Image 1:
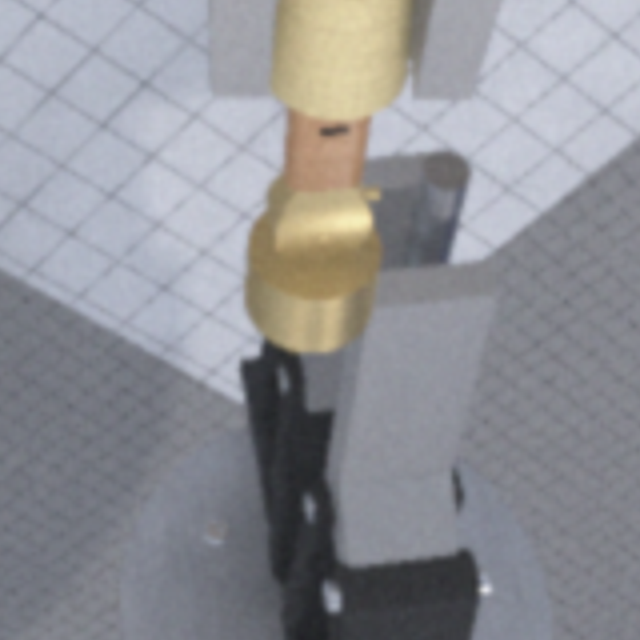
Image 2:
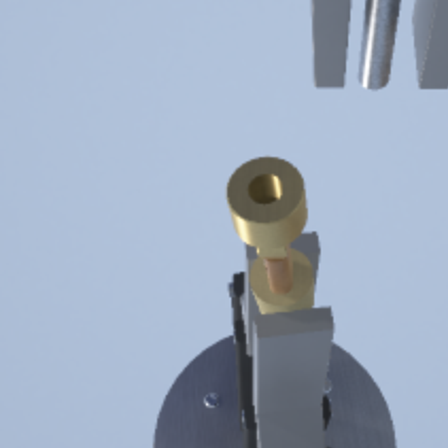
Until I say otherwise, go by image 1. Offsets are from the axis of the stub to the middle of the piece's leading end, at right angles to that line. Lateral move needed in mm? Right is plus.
13.7 mm
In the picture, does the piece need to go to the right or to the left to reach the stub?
It needs to go to the right.
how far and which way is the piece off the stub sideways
13.7 mm left
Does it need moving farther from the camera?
Yes.
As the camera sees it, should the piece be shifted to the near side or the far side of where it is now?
the far side
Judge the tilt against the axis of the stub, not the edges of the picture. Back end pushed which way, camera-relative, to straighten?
Toward the camera.
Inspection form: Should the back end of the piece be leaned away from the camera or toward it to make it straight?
The back end should be leaned 4° toward the camera.
